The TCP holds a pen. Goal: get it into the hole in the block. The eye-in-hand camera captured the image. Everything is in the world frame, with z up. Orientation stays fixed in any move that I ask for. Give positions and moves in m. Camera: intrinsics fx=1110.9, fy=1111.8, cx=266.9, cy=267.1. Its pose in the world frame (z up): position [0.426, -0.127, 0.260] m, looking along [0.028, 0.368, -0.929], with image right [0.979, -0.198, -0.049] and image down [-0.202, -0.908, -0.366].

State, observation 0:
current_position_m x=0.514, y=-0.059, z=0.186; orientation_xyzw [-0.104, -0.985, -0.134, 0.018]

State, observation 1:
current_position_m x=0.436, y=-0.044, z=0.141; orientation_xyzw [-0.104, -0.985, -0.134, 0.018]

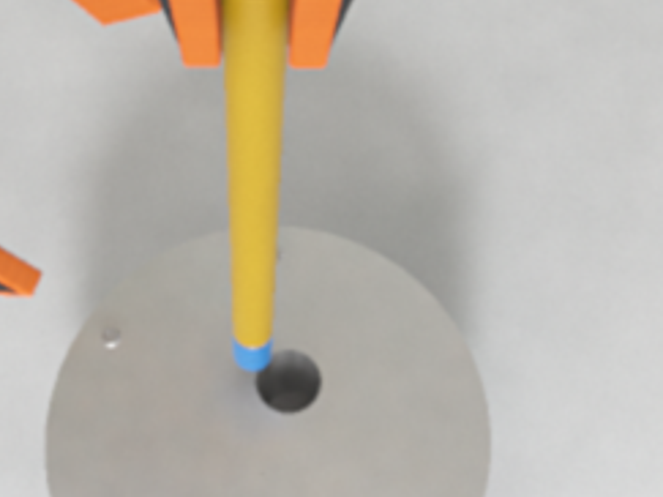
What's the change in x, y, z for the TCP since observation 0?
x=-0.078, y=0.015, z=-0.045

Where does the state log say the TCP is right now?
x=0.436, y=-0.044, z=0.141

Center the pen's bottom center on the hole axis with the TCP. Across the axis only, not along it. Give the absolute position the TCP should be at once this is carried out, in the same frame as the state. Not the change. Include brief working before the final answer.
Now at x=0.436, y=-0.044, z=0.141
Move by x=0.007, y=-0.006, z=0.000
x: 0.436 + 0.007 = 0.443
y: -0.044 - 0.006 = -0.050
z: 0.141 + 0.000 = 0.141
Final answer: x=0.443, y=-0.050, z=0.141

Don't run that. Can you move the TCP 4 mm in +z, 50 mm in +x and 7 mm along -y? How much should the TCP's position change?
x=0.050, y=-0.007, z=0.004
